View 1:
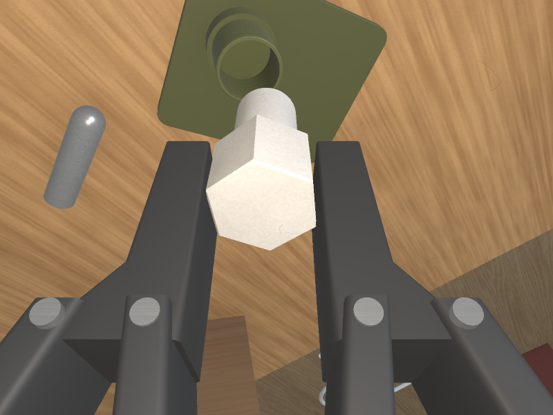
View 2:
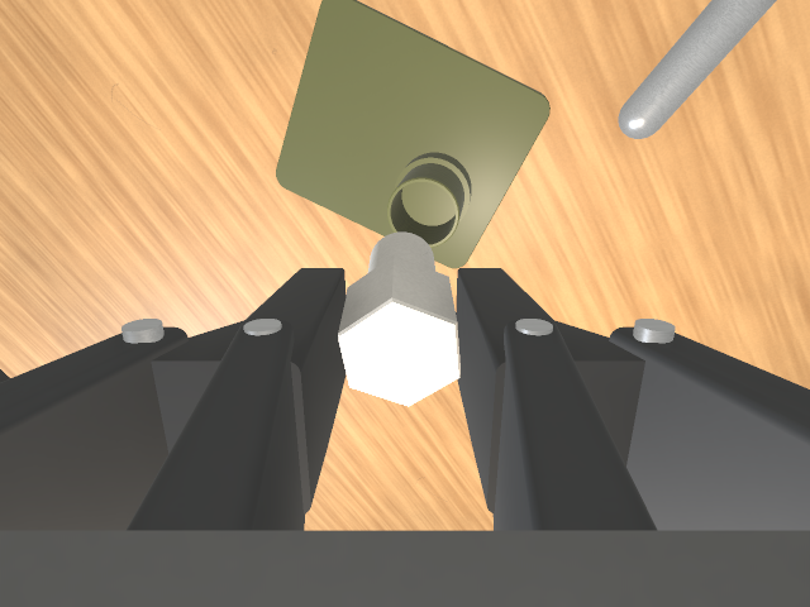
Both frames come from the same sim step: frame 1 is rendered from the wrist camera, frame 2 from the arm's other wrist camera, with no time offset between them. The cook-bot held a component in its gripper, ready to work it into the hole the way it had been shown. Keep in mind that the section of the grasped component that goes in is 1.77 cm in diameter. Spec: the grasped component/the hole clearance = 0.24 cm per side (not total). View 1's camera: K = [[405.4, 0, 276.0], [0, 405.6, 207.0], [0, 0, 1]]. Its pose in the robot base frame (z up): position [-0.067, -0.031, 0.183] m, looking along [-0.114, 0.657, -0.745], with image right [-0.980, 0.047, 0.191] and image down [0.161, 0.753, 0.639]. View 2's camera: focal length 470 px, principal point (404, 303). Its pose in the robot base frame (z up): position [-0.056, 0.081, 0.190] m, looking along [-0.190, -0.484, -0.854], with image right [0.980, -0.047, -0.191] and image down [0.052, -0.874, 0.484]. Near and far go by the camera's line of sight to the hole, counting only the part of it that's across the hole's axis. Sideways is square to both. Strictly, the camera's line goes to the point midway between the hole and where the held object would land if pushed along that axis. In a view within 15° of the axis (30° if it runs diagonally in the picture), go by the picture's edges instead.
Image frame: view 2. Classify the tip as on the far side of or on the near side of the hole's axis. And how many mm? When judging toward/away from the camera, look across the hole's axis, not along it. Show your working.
View 2: tip at (402, 259), hole at (422, 214)
View 1: tip at (266, 113), hole at (250, 71)
Let g be the gap along the axis, d the offset away from view 2's camera, and s the offset to the right in view 2
s ≈ 0.4 mm
In view 2 it looks 13.5 mm out along the axis: 0.35 g + 0.94 d = 13.5
In view 1 it looks 12.9 mm out along the axis: 0.39 g - 0.69 d - 0.61 s = 12.9
Solving: g = 35.6 mm, d = 1.1 mm
Answer: 1.1 mm to the far side
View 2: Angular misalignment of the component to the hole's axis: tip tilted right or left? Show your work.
Tip at (402, 259)
30 mm back along its center line: (401, 315)
If it were straight, that would be at (375, 313)
The difference has a component of 23.9 px right
At about 4.47 px/mm, that's 23.9 / 4.47 = 5.3 mm
Its tail end leans asin(5.3 / 30) = 10° that way, so its tip points left
Answer: left
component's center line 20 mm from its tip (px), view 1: (265, 148)
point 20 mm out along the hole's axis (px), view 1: (258, 94)
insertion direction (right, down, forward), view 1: [-0.19, -0.64, 0.75]
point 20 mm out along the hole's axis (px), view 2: (412, 235)
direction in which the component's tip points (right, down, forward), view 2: [0.00, -0.50, 0.87]
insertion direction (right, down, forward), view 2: [0.19, -0.48, 0.85]
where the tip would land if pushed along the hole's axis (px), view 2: (422, 217)
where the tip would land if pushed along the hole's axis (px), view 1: (249, 68)
